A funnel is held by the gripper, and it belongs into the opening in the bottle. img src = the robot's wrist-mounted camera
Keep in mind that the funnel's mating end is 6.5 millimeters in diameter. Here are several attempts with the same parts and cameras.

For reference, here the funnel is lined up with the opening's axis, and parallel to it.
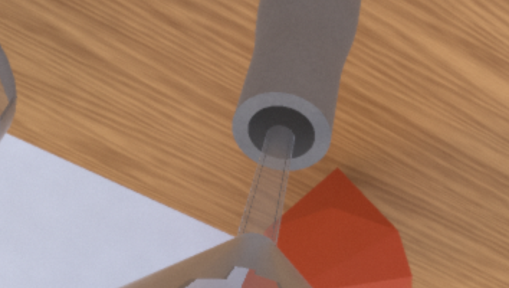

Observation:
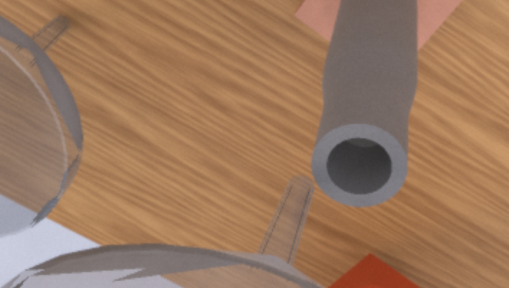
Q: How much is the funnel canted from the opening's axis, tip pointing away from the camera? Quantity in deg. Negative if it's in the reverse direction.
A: +1
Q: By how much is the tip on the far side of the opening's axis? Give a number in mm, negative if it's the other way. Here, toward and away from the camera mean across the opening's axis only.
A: +5
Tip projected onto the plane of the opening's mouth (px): (302, 180)
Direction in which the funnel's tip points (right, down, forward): [0.15, -0.54, 0.83]
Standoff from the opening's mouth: 2 mm

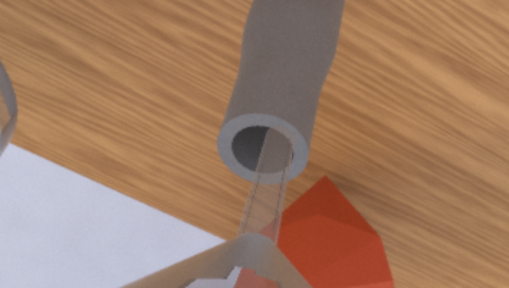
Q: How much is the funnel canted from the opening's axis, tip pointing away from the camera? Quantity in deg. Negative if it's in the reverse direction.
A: 0
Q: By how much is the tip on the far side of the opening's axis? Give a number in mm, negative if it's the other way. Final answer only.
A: -10
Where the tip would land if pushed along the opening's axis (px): (285, 114)
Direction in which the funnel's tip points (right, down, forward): [0.10, -0.72, 0.69]
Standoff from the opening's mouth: 7 mm

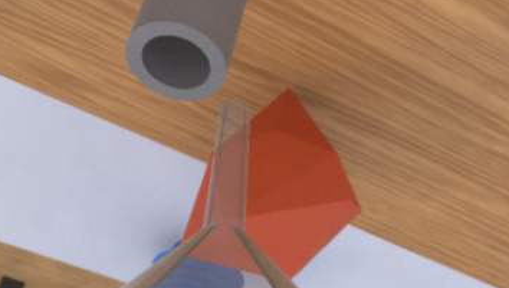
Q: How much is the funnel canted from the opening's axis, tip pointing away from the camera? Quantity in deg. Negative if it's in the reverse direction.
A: +2
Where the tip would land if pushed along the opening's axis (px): (242, 81)
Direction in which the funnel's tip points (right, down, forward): [-0.01, -0.80, 0.60]
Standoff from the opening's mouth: 7 mm
